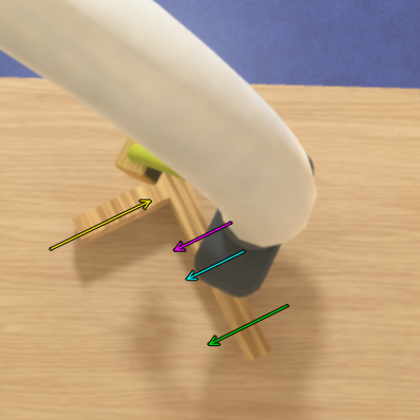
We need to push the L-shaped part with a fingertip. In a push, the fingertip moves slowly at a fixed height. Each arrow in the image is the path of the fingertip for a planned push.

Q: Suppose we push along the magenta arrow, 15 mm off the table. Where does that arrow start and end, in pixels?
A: From [230, 222] to [175, 249]

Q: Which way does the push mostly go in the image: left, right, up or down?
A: left

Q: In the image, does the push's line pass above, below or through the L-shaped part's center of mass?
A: Through it

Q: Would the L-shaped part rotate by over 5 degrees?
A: No.
